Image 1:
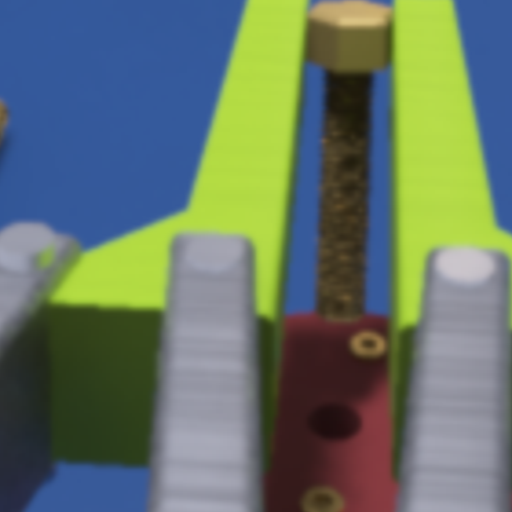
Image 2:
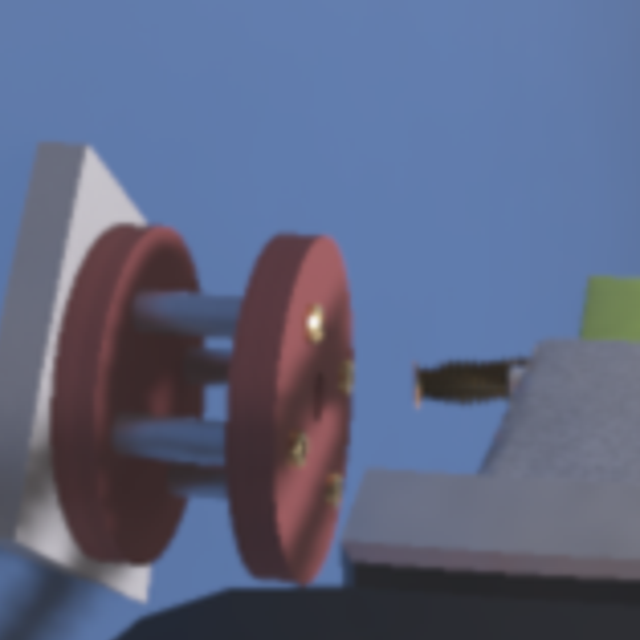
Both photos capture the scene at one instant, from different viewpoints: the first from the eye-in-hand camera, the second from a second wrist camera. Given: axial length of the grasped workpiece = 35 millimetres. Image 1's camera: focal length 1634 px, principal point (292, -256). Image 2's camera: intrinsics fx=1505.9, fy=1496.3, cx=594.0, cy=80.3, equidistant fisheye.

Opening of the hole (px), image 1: (335, 421)
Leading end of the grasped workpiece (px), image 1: (339, 312)
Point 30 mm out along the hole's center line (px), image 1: (345, 183)
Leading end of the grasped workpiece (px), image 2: (414, 384)
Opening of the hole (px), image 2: (318, 398)
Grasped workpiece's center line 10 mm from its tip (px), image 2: (497, 380)
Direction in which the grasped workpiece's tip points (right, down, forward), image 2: [-0.99, 0.03, -0.16]
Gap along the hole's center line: 10.6 mm
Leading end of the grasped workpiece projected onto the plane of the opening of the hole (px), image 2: (327, 378)
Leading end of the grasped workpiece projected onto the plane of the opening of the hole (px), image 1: (336, 392)

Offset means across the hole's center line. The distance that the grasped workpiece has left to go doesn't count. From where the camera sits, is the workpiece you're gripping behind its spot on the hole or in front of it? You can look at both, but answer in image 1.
Behind

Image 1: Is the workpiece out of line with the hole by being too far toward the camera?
No

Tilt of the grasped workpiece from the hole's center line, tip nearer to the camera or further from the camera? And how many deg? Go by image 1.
12.4° nearer

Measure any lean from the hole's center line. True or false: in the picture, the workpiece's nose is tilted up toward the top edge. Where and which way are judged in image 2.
False

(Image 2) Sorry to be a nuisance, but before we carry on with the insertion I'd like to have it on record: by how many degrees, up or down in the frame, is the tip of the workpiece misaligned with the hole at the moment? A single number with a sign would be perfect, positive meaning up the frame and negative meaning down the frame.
-6.2°
